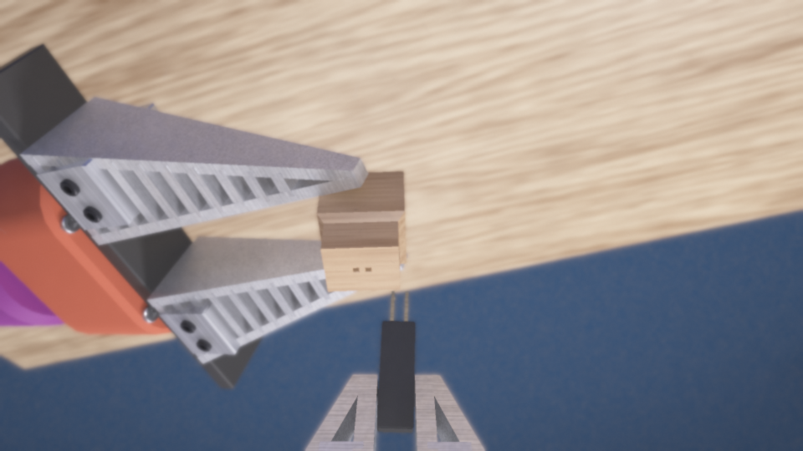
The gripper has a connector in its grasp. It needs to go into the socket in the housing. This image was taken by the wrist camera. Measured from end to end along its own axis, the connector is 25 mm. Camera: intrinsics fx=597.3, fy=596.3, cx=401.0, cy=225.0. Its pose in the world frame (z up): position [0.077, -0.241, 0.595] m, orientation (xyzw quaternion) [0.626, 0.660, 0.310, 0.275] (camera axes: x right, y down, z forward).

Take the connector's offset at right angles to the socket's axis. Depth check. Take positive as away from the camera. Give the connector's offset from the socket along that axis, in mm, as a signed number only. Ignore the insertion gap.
-5.4
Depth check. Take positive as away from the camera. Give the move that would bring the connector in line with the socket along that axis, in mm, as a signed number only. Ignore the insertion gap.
+5.4
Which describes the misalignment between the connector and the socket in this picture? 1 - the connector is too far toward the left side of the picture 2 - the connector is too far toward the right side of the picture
2
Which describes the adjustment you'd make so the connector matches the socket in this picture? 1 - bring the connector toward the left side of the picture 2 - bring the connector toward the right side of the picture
1
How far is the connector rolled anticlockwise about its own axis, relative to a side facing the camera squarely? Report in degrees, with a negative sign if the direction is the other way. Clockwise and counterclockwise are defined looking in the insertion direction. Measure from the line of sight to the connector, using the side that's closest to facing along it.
+0.9
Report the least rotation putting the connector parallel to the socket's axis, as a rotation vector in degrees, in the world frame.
[-2, -16, 0]
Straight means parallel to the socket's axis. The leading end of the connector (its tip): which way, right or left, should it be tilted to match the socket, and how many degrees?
Left, 1.9°
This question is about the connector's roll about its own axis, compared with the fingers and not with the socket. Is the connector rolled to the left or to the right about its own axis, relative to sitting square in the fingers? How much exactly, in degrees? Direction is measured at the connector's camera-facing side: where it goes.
left, 0.2°
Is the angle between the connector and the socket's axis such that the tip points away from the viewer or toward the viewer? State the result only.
toward
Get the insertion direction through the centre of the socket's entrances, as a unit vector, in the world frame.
[0.10, 0.02, -0.99]
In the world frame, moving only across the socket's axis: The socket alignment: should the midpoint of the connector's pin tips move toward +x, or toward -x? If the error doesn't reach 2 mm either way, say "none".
+x
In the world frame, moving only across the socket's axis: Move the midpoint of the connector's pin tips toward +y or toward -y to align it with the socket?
-y
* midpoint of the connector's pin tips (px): (400, 291)
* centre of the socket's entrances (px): (361, 270)
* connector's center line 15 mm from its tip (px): (397, 370)
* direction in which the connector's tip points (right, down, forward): [0.03, -0.85, 0.52]
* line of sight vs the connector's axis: 64.7°
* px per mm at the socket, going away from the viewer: 3.3
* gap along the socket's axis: 10.3 mm
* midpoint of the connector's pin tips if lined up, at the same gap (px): (360, 309)
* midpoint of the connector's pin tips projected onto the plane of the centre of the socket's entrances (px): (399, 252)
